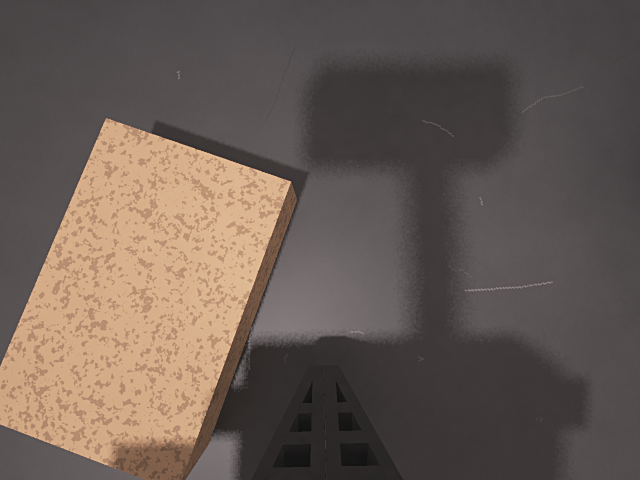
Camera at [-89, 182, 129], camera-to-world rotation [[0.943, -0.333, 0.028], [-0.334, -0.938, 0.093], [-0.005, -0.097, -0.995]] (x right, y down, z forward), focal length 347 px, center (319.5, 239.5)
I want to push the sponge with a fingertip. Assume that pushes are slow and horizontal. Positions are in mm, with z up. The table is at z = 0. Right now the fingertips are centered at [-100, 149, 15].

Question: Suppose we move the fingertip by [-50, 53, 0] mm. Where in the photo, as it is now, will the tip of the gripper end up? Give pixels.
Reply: [126, 276]

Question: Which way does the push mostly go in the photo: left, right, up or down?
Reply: left

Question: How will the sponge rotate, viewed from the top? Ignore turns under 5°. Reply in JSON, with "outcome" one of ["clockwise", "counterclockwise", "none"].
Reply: {"outcome": "none"}

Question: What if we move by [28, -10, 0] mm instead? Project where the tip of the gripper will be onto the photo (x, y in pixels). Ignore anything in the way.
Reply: [418, 382]

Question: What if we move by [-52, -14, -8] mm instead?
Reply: [190, 469]

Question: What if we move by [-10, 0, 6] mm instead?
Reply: [291, 402]
